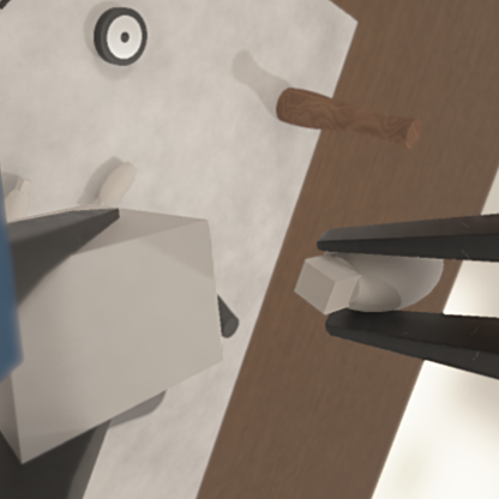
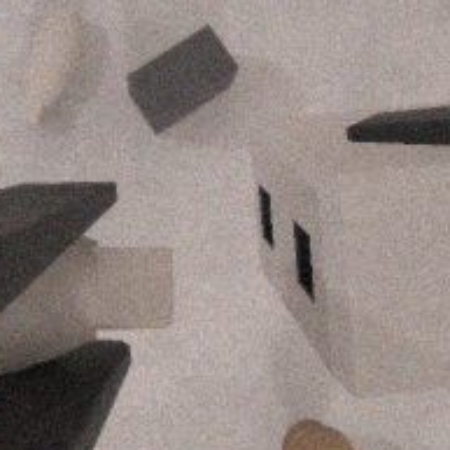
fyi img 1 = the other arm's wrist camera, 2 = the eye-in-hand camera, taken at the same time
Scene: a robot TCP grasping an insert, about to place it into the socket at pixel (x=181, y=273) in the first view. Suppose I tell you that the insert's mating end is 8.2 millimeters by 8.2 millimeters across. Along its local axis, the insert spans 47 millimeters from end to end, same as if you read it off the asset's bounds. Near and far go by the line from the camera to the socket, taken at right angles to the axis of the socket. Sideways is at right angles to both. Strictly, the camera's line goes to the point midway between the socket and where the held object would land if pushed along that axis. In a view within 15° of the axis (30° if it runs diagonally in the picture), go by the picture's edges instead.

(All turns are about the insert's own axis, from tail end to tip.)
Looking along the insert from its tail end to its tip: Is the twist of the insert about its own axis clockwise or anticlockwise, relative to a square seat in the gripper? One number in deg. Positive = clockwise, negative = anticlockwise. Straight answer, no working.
-23.5
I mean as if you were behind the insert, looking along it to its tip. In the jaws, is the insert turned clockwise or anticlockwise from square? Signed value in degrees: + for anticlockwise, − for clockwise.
+23.5
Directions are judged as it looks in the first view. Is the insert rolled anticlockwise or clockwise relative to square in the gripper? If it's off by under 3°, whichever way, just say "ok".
clockwise
